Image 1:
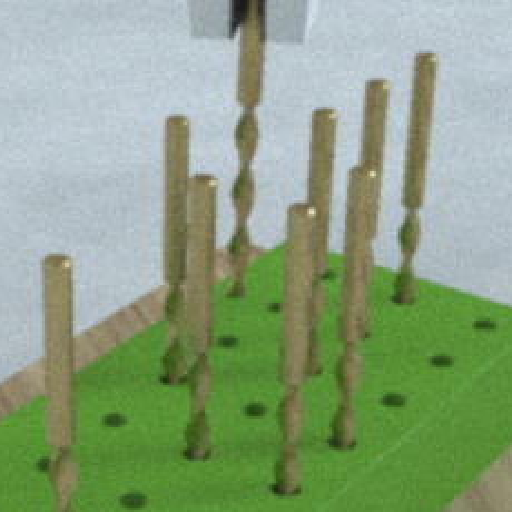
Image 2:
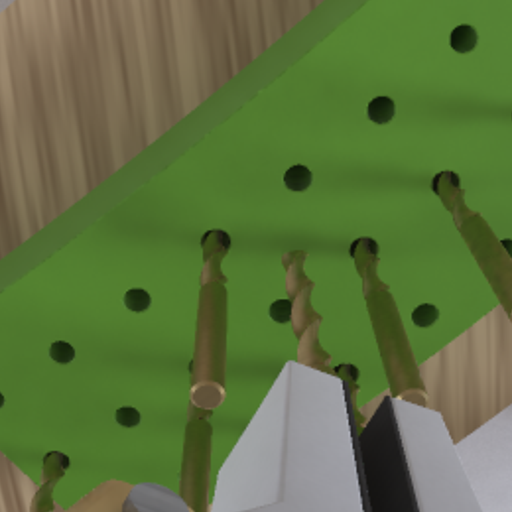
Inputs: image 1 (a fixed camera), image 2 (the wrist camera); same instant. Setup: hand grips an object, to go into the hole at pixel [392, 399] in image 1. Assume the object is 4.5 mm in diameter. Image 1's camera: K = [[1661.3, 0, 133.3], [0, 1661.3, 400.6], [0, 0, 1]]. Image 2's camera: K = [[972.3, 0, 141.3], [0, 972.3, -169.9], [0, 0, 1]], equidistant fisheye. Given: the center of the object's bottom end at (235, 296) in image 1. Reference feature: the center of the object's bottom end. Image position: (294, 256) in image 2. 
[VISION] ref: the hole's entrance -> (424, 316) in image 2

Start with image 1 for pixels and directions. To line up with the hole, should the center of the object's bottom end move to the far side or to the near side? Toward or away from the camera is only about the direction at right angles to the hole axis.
Near side

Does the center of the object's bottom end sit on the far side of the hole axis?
Yes

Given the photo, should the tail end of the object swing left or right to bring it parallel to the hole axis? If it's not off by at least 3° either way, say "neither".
neither
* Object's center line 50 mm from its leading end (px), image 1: (252, 40)
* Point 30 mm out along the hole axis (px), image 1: (406, 254)
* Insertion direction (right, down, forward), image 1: [0.00, 0.86, 0.51]
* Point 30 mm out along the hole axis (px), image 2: (458, 399)
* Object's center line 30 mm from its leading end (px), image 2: (312, 345)
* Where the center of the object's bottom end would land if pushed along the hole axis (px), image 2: (290, 223)
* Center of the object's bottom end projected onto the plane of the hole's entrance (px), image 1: (233, 362)

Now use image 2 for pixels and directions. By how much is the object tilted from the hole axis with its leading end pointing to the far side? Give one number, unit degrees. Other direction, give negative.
-1

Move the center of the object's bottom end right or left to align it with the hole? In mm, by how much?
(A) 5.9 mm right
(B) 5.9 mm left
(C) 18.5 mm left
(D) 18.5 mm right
D

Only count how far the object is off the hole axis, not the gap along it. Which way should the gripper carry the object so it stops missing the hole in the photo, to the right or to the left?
It should carry it to the right.
